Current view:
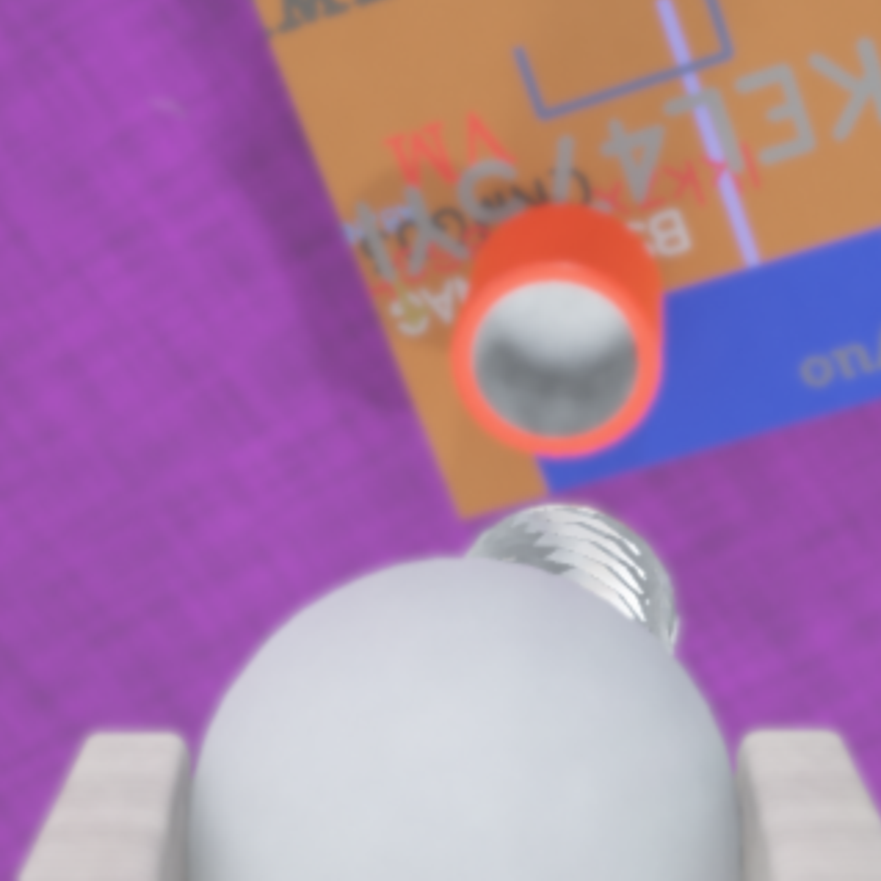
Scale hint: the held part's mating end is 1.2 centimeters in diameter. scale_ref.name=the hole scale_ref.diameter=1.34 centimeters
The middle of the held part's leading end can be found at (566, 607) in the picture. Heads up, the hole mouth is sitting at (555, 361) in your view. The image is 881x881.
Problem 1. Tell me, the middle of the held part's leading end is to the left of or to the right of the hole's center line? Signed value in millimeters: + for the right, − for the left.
+2.8
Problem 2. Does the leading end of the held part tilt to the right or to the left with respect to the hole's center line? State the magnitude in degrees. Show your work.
Leading end at (566, 607)
20 mm back along its center line: (491, 775)
If it were straight, that would be at (541, 835)
The difference has a component of 57.7 px to the left
At about 23.37 px/mm, that's 57.7 / 23.37 = 2.5 mm
Its back end leans asin(2.5 / 20) = 7° that way, so its leading end points to the right
Final answer: right, 7 degrees
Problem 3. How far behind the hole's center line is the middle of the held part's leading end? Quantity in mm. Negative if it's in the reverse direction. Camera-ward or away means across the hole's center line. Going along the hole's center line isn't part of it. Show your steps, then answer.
Leading end at (566, 607), hole at (555, 361)
Gap along the axis ≈ 55.9 mm
Pushed straight in, it lands at (605, 252)
Its miss has a component of 114.8 px toward the viewer
Scale that way ≈ 11.99 px/mm
Offset = 114.8 / 11.99 = 9.6 mm
Final answer: -9.6
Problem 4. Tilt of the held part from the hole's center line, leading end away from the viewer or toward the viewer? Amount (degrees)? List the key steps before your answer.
If it were straight, the held part would be seen about 29° from end-on
It's seen about 23° from end-on
Its back end leans 29 - 23 = 6° toward the viewer, so its leading end points away from the viewer
Final answer: away, 6 degrees
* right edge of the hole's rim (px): (639, 373)
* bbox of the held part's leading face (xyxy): [458, 502, 676, 711]
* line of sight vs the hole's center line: 23 degrees
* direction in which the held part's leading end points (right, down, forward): [0.21, -0.18, 0.96]
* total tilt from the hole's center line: 10 degrees
